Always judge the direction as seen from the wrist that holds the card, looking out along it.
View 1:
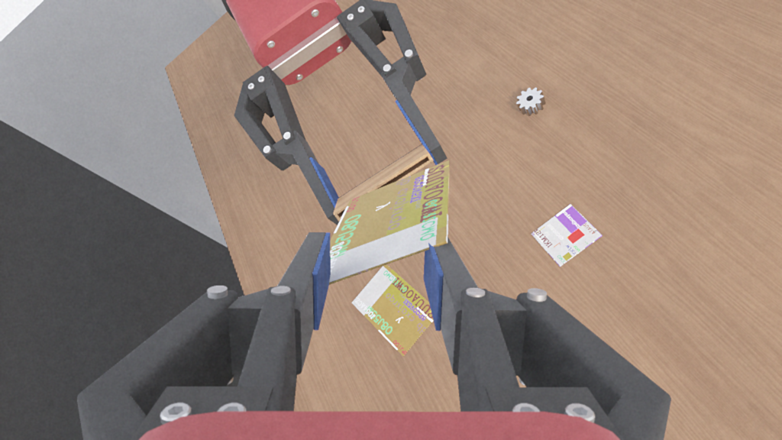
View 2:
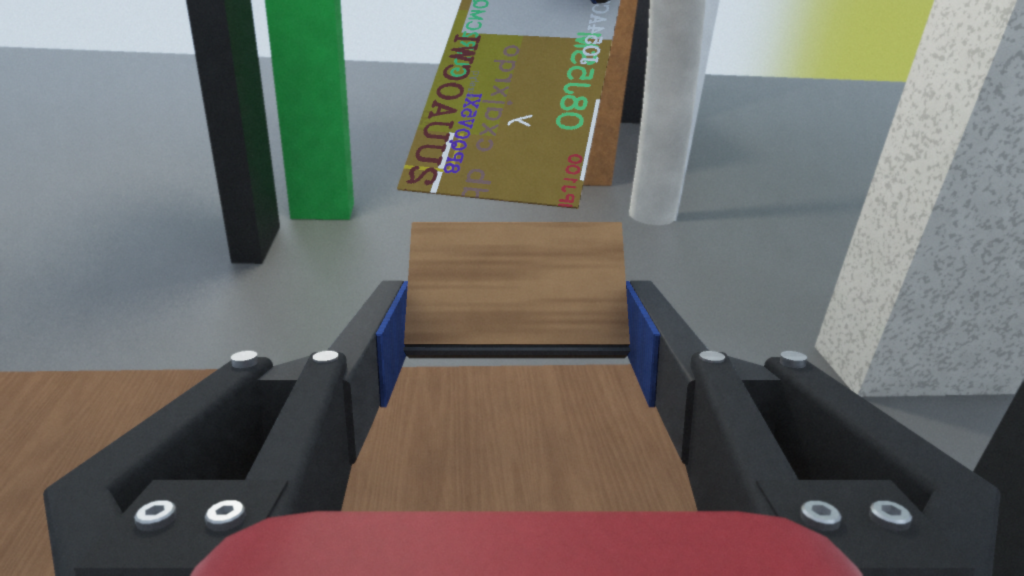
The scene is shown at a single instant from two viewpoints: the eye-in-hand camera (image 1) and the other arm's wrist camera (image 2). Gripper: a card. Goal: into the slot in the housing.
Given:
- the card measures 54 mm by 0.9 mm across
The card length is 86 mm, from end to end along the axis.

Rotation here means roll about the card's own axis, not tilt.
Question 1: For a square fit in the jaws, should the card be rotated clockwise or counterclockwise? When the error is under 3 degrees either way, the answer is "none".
Clockwise

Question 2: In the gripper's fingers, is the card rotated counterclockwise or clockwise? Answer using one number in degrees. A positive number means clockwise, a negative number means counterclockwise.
-26.4

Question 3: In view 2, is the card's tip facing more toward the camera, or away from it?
Toward
